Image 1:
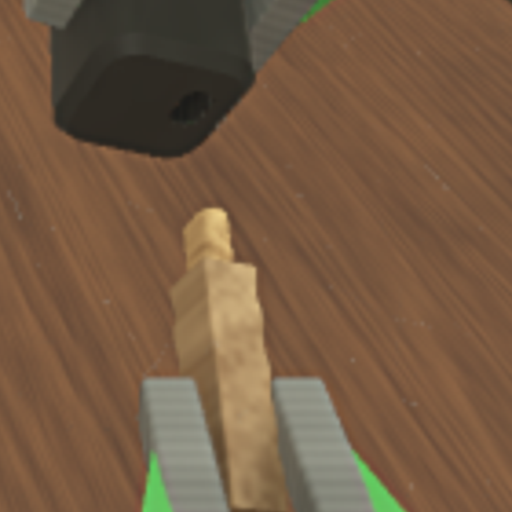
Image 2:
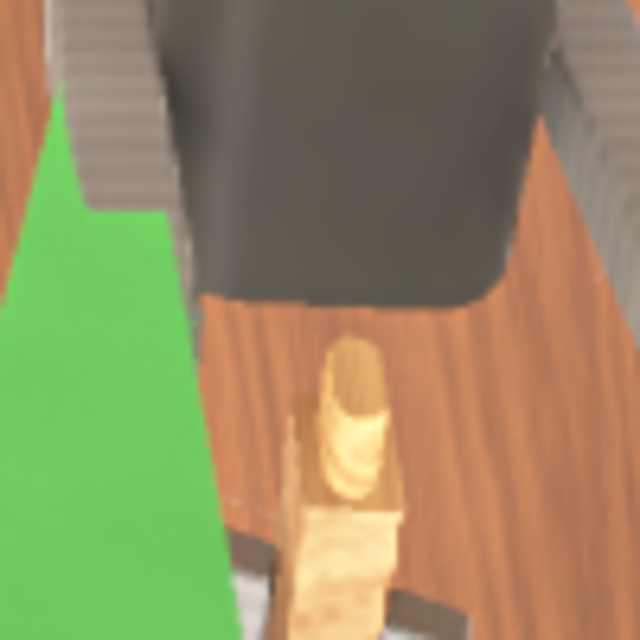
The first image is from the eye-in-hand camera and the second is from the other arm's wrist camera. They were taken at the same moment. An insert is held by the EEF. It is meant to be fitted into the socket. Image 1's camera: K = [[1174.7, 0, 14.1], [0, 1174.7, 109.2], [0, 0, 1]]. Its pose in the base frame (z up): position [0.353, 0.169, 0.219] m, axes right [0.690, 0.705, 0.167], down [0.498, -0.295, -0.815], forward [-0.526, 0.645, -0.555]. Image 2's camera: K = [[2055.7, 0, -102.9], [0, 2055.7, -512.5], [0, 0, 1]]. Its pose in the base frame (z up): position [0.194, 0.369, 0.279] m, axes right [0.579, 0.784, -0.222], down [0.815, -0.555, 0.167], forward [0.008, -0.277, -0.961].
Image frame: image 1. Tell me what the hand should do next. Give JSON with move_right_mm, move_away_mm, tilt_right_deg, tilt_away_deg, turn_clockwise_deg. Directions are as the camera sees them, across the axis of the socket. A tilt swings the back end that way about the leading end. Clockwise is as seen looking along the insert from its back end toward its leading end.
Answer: {"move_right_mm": 0.0, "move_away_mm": 0.0, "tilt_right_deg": 0, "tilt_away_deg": 0, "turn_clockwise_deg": 0}
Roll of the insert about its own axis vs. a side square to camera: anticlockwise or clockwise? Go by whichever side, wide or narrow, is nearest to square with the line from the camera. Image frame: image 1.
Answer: clockwise
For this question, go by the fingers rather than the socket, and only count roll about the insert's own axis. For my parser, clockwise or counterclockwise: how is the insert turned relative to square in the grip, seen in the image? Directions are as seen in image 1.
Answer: clockwise
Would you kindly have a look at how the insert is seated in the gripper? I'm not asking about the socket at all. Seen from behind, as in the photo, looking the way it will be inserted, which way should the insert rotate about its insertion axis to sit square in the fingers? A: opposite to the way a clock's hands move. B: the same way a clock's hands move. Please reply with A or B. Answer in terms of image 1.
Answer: A
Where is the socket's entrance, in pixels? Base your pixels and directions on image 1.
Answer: [191, 108]
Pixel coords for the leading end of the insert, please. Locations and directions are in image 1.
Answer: [204, 222]
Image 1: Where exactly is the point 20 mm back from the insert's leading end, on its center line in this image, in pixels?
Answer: [218, 337]
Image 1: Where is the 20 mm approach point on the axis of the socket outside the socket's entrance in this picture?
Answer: [203, 208]
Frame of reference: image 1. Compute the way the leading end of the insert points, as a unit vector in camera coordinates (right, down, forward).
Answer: [-0.01, -0.80, 0.59]
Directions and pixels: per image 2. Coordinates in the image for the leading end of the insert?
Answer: [358, 377]
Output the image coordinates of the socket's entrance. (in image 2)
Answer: [385, 200]
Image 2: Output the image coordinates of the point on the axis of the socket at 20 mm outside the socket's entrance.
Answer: [361, 358]
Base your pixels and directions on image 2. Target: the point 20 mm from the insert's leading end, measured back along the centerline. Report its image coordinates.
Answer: [336, 517]
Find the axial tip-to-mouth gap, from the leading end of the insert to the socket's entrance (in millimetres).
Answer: 22.6 mm
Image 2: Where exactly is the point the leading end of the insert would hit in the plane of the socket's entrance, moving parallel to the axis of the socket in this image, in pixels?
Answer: [385, 200]
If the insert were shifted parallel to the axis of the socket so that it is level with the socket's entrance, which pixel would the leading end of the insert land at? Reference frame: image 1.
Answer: [190, 108]
